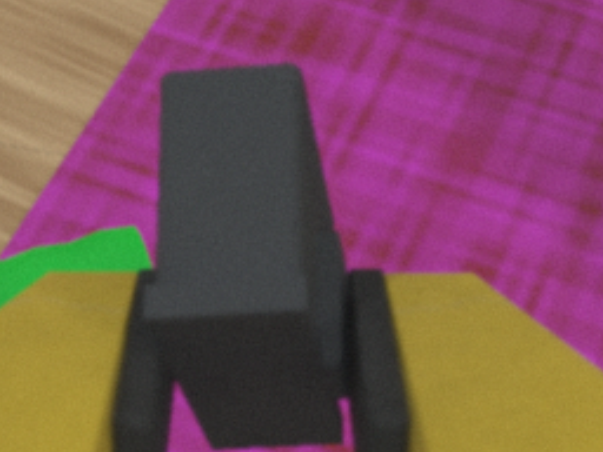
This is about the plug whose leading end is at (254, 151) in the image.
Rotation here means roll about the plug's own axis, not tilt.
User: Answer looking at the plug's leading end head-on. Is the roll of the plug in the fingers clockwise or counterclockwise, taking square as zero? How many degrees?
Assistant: 8° clockwise
